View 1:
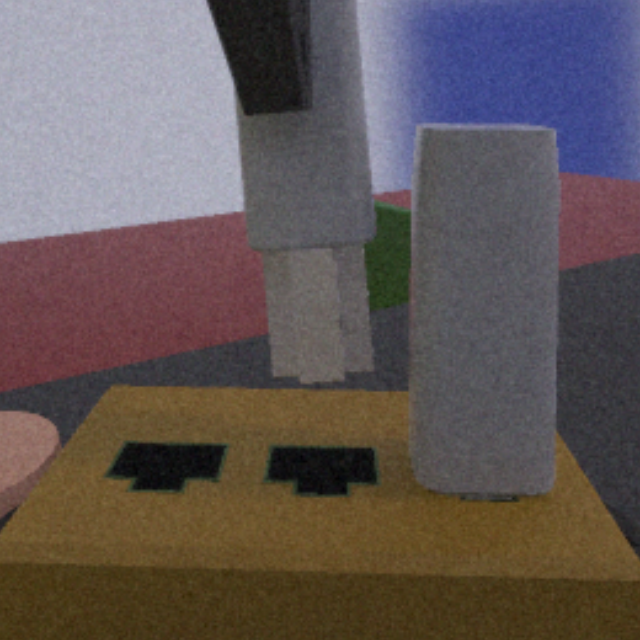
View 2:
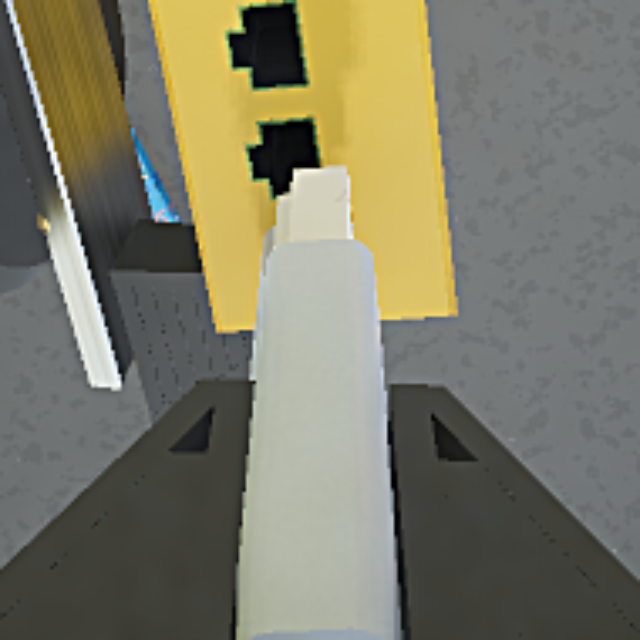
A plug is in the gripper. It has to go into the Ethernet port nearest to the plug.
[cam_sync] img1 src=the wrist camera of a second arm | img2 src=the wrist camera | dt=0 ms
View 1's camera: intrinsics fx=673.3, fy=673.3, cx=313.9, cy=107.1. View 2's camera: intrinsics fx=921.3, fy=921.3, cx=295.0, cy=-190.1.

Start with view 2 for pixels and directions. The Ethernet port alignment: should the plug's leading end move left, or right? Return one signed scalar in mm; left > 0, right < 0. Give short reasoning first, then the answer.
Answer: Leading end at [324, 208], Ethernet port at [291, 159]
Gap along the axis ≈ 9.6 mm
Pushed straight in, it lands at [325, 156]
Its miss has a component of 33.0 px right
Scale that way ≈ 7.47 px/mm
Offset = 33.0 / 7.47 = 4.4 mm
Answer: +4.4
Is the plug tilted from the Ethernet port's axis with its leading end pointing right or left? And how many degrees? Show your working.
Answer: Leading end at [324, 208]
30 mm back along its center line: [323, 415]
If it were straight, that would be at [321, 440]
The difference has a component of 0.8 px right
At about 10.83 px/mm, that's 0.8 / 10.83 = 0.1 mm
Its back end leans asin(0.1 / 30) = 0° that way
Answer: 0 degrees
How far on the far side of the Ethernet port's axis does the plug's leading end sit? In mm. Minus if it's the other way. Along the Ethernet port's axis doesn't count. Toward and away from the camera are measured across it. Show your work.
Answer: View 2: leading end at [324, 208], Ethernet port at [291, 159]
View 1: leading end at [324, 364], Ethernet port at [322, 464]
Let g be the gap along the axis, d the offset away from view 2's camera, and s the offset to the right in view 2
s ≈ 4.4 mm
In view 2 it looks 5.4 mm out along the axis: 0.62 g + 0.78 d - 0.02 s = 5.4
In view 1 it looks 10.6 mm out along the axis: 0.87 g - 0.09 d + 0.49 s = 10.6
Solving: g = 9.6 mm, d = -0.6 mm
Answer: -0.6
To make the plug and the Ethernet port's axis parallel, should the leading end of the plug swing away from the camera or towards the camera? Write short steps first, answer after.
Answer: If it were straight, the plug would be seen about 41° from end-on
It's seen about 36° from end-on
Its back end leans 41 - 36 = 5° towards the camera, so its leading end points away from the camera
Answer: towards
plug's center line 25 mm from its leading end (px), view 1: [306, 155]
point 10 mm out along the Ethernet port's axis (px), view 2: [288, 213]
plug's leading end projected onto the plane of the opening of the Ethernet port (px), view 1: [324, 443]
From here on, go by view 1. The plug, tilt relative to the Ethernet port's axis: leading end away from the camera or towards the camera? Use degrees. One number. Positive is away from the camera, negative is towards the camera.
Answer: -1
